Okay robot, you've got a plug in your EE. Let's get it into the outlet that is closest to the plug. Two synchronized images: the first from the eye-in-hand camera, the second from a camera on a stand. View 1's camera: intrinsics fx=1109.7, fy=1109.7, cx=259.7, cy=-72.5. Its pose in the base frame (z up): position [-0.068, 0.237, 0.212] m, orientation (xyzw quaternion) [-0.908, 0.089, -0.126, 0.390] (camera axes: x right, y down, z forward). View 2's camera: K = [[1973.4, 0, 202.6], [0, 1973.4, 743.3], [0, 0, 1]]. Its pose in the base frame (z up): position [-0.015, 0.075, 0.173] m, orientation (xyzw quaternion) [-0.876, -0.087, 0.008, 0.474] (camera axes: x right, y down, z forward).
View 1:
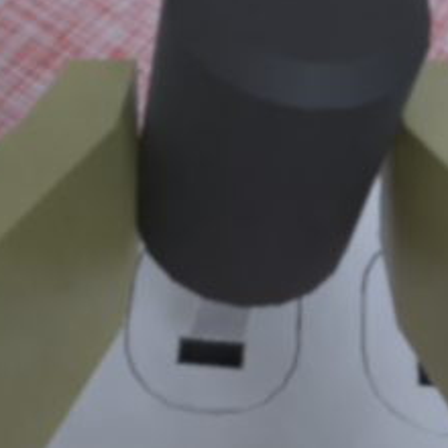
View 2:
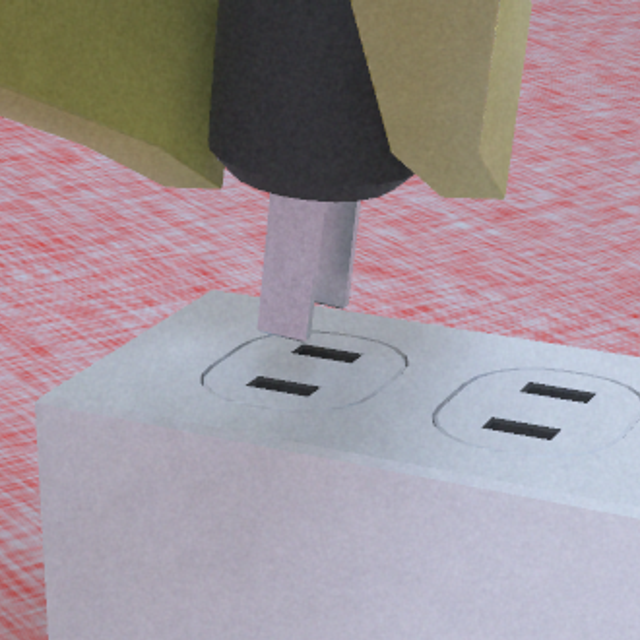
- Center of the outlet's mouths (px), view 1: (215, 306)
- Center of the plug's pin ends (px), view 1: (217, 286)
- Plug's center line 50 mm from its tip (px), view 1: (290, 19)
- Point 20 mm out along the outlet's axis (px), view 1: (223, 220)
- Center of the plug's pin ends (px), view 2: (303, 319)
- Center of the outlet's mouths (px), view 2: (305, 369)
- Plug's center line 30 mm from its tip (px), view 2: (330, 68)
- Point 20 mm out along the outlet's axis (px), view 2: (308, 208)
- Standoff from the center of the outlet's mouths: 6.7 mm
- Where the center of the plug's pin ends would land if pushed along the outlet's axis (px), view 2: (302, 371)
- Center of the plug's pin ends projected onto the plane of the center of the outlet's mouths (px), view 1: (215, 313)

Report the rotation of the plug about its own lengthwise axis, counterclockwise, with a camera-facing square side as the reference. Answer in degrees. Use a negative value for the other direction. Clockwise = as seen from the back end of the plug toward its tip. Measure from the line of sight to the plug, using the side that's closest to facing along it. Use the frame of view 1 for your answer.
12

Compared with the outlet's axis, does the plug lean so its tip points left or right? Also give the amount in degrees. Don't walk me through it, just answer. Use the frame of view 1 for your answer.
Left, 5 deg

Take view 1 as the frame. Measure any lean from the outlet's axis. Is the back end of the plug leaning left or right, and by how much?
Right, 5°

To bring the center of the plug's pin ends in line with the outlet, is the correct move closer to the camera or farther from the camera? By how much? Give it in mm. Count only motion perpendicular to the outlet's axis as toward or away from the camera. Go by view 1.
Farther, 0.9 mm

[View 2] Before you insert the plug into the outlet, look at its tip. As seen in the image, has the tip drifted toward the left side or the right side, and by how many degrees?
The left side, 5 degrees

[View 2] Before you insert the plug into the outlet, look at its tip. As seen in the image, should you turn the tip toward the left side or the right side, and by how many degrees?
The right side, 5 degrees
